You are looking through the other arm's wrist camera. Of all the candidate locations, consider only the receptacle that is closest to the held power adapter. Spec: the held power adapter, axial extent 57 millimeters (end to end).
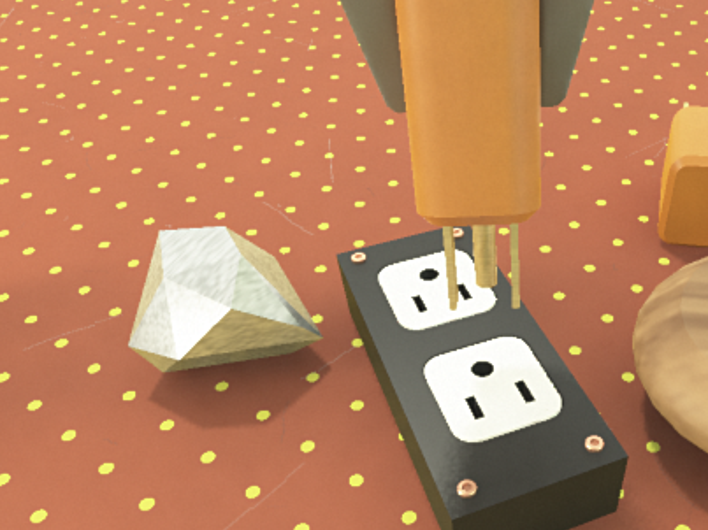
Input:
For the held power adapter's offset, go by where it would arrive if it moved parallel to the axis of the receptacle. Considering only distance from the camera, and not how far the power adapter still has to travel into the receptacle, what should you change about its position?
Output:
Move it closer to the camera
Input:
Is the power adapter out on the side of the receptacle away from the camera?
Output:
Yes
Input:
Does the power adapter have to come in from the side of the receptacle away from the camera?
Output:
Yes
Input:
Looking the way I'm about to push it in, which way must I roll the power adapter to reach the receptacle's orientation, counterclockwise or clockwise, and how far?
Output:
Counterclockwise, 22.9°.
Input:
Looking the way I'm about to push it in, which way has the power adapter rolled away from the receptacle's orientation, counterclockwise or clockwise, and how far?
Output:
Clockwise, 22.9°.
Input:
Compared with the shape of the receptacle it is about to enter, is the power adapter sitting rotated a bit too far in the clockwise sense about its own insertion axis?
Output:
Yes
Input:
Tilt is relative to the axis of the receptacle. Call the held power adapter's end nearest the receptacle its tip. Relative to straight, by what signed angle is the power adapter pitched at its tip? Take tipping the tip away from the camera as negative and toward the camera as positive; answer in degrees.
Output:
+18.0°
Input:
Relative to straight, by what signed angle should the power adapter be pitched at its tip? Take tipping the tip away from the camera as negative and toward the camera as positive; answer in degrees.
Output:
-18.0°
